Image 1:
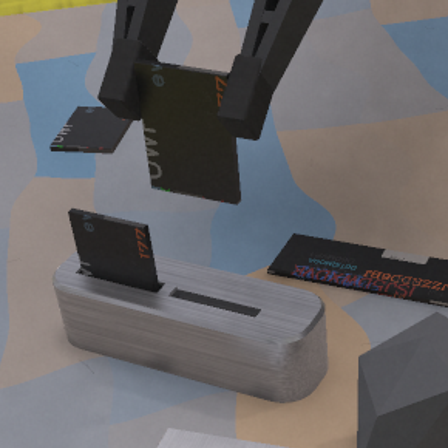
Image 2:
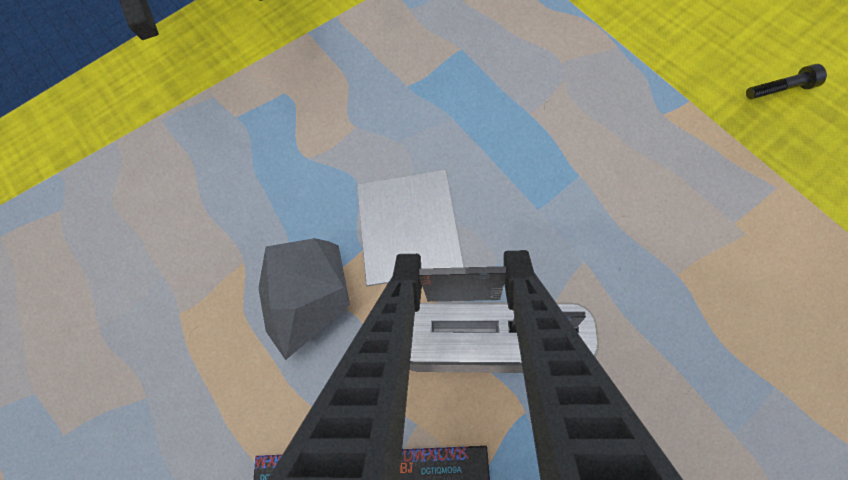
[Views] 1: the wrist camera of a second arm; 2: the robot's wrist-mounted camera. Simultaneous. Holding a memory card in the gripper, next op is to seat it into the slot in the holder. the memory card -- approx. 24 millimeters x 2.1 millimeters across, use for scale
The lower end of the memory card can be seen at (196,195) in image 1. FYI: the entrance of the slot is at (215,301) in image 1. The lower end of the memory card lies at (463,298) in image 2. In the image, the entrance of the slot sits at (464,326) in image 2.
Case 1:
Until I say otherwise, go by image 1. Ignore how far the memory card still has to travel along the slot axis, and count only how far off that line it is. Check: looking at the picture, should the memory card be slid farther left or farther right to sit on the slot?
Farther right
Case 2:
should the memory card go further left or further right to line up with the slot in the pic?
further right
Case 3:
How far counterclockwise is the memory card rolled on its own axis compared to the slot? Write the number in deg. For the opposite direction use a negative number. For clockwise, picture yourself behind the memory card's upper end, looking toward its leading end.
1
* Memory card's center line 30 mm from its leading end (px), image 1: (182,75)
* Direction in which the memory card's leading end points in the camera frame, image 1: [0.03, 0.76, 0.65]
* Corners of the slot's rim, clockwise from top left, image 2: (432,321), (497,321), (498,331), (431,331)
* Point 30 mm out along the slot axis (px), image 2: (463,306)
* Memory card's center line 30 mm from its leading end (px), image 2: (462,272)
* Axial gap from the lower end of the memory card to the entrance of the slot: 33.3 mm
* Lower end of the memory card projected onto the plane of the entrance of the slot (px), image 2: (464,321)
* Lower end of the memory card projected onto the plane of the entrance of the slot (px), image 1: (211,305)
